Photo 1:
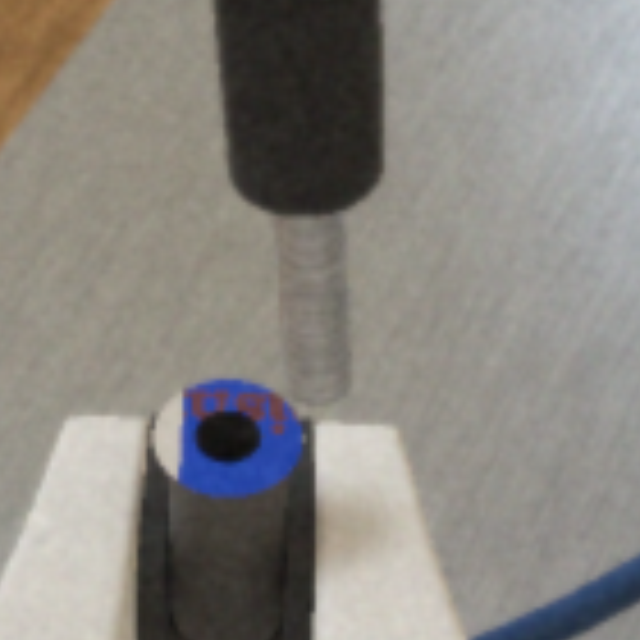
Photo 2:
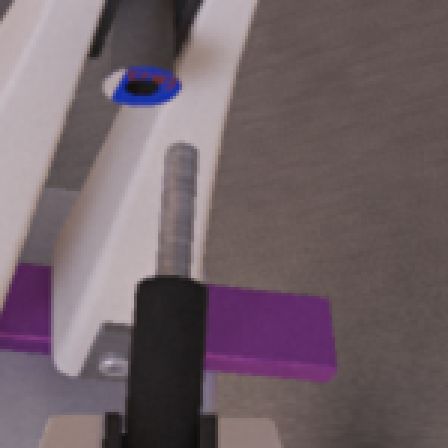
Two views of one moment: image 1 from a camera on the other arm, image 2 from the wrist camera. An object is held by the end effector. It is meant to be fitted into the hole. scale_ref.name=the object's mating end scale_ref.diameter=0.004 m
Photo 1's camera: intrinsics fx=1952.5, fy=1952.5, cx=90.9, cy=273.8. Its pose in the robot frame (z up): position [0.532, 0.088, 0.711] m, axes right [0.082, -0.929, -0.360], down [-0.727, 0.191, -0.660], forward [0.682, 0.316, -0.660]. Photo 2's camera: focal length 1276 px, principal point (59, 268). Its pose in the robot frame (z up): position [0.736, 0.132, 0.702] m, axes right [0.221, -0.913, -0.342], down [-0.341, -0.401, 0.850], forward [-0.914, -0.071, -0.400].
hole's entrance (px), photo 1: (227, 436)
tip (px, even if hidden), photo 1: (318, 388)
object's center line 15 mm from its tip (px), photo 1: (308, 204)
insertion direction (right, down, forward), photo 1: [0.05, 0.69, 0.73]
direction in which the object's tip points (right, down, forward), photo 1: [0.12, 0.70, 0.70]
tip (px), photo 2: (182, 148)
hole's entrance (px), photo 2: (142, 86)
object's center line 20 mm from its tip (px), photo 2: (171, 305)
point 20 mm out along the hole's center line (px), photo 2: (140, 244)
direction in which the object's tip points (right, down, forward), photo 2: [0.10, -0.92, 0.39]
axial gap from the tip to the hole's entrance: 6.6 mm
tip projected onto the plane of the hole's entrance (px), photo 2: (182, 98)
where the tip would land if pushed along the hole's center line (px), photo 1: (314, 456)
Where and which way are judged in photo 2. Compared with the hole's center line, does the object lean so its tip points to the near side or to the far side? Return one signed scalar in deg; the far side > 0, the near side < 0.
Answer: 2
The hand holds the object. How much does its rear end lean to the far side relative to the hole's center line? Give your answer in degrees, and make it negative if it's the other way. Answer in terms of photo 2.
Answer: -2
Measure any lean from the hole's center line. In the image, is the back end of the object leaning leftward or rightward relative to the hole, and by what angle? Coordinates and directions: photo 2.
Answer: Leftward, 4°
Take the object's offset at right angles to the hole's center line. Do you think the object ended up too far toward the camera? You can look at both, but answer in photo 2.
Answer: No
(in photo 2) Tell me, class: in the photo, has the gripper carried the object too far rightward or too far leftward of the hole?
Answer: It has carried it too far rightward.
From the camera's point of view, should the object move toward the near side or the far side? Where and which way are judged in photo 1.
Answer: Toward the far side.
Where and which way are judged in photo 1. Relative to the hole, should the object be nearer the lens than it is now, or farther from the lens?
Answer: Farther
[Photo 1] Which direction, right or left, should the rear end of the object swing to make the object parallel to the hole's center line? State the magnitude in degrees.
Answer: 4 degrees right
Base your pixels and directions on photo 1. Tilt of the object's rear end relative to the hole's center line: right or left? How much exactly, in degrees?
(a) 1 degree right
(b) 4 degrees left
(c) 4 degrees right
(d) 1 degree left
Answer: b
